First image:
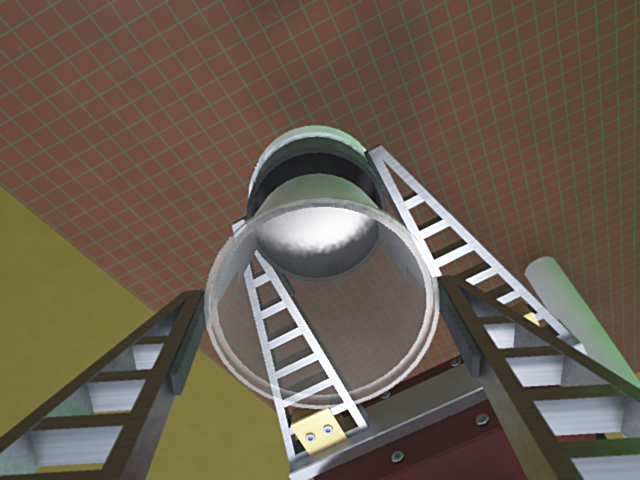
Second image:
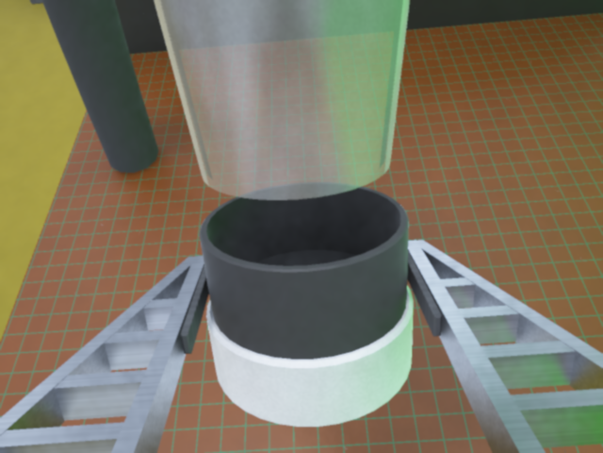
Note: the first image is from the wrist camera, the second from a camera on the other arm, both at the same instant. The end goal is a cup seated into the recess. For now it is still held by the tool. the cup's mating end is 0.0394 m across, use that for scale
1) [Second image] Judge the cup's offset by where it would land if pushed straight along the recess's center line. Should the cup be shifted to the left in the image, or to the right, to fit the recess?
It should be shifted to the right.
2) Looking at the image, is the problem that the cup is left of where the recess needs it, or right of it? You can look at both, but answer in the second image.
It's left of it.
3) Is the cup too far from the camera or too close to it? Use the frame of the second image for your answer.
Too close to the camera, by 1.5 mm.
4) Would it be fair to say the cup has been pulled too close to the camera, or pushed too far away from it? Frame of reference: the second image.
pulled
